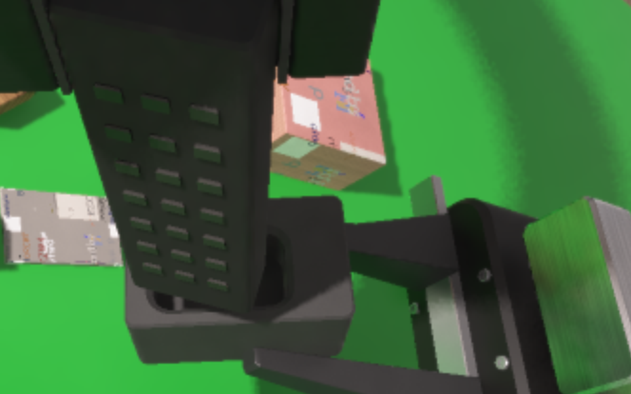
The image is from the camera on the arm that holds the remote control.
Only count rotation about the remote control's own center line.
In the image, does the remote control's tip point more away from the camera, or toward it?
Away
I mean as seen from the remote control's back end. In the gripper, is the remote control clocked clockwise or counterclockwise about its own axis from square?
Clockwise
